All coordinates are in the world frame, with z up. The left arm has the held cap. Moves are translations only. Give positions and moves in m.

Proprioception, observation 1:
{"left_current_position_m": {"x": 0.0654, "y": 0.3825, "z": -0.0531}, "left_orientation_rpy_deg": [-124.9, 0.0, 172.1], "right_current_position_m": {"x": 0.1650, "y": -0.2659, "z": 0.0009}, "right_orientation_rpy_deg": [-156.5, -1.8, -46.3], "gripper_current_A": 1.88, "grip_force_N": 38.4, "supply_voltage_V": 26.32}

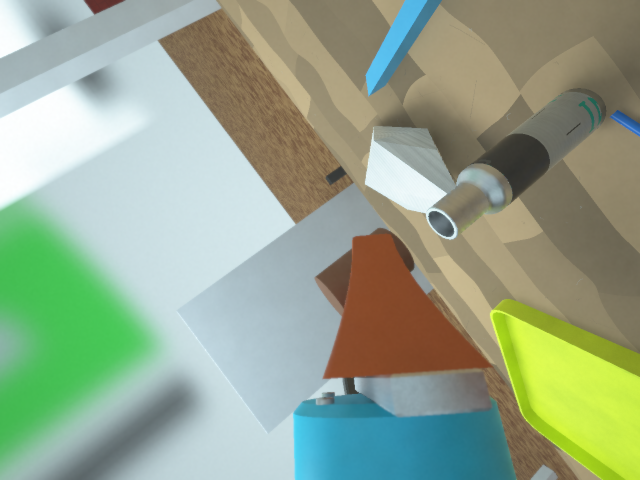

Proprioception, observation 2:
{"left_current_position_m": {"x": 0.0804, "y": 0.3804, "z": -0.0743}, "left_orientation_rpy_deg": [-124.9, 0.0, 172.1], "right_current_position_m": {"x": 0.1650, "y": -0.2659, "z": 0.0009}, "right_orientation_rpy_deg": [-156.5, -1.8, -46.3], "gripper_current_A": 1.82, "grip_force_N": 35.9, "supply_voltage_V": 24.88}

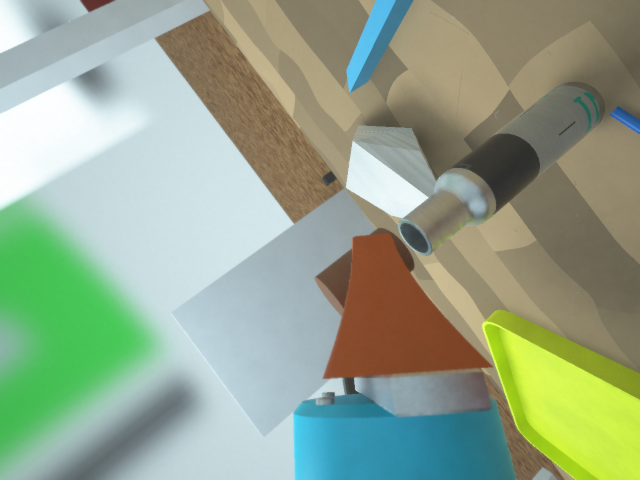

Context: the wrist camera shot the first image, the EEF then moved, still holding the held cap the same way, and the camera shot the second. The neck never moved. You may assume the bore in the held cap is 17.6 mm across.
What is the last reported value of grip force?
35.9 N
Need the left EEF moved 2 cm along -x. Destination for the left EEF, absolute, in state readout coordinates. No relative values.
{"x": 0.0604, "y": 0.3804, "z": -0.0743}
